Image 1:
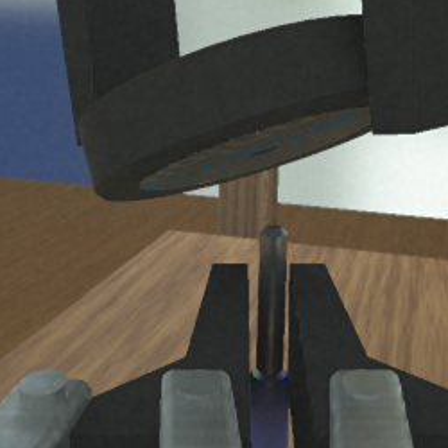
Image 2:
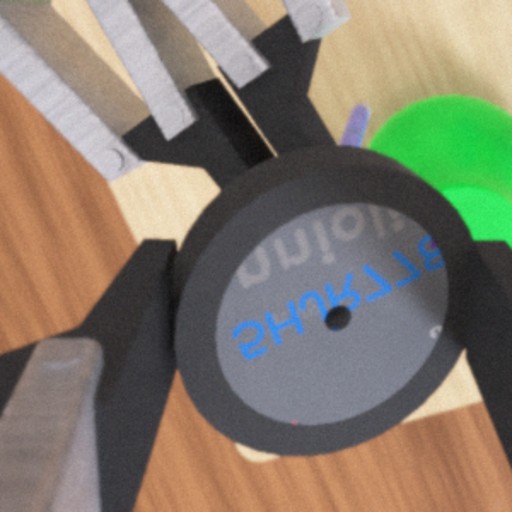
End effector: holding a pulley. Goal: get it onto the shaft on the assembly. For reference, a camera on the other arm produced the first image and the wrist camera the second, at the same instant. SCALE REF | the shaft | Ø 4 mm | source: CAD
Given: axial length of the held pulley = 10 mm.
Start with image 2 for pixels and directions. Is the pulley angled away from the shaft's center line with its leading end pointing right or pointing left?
left

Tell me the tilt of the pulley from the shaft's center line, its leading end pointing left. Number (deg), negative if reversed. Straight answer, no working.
26.6

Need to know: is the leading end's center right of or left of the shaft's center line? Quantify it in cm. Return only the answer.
right, 0.21 cm
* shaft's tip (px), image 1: (273, 226)
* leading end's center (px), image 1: (263, 151)
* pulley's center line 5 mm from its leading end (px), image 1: (252, 118)
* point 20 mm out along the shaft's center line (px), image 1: (278, 86)
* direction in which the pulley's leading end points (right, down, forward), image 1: [0.29, 0.94, -0.20]
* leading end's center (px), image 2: (316, 284)
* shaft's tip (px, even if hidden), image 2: (311, 257)
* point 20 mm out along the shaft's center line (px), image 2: (293, 312)
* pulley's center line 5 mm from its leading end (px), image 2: (326, 301)
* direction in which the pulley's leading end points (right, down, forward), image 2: [-0.30, -0.26, 0.92]
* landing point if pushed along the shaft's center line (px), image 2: (324, 258)
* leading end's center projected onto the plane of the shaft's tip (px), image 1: (261, 224)
